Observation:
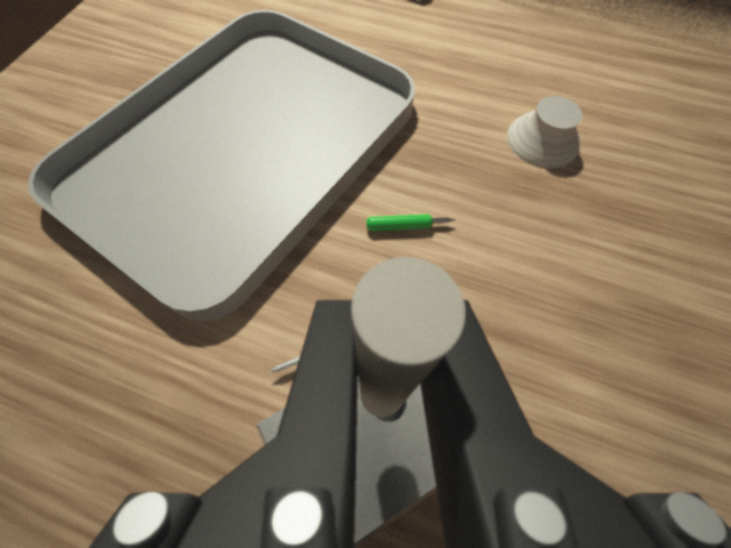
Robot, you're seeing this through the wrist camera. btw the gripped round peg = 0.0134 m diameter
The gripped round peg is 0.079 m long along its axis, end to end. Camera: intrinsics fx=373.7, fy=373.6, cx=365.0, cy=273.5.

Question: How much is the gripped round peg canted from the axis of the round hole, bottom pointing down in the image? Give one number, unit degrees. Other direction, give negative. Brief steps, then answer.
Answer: Bottom at (381, 394)
50 mm back along its center line: (392, 359)
If it were straight, that would be at (392, 359)
The difference has a component of 0.0 px up in the image
At about 5.32 px/mm, that's 0.0 / 5.32 = 0.0 mm
Its back end leans asin(0.0 / 50) = 0° that way
So: 0

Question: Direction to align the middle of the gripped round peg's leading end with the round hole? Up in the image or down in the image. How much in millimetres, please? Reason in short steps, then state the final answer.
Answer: Bottom at (381, 394), round hole at (388, 402)
Gap along the axis ≈ 26.6 mm
Pushed straight in, it lands at (379, 403)
Its miss has a component of 1.1 px down in the image
Scale that way ≈ 2.81 px/mm
Offset = 1.1 / 2.81 = 0.4 mm
So: Up, 0.4 mm

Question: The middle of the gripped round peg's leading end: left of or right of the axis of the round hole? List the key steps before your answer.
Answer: Bottom at (381, 394), round hole at (388, 402)
Gap along the axis ≈ 26.6 mm
Pushed straight in, it lands at (379, 403)
Its miss has a component of 9.2 px left
Scale that way ≈ 2.67 px/mm
Offset = 9.2 / 2.67 = 3.4 mm
So: Left

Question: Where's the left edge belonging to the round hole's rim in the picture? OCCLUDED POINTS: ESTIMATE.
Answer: (369, 402)

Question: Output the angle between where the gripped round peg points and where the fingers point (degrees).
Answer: 58 degrees

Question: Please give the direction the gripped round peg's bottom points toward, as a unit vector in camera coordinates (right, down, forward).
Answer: [0.00, 0.42, 0.91]

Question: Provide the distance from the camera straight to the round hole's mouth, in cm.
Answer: 14.8 cm
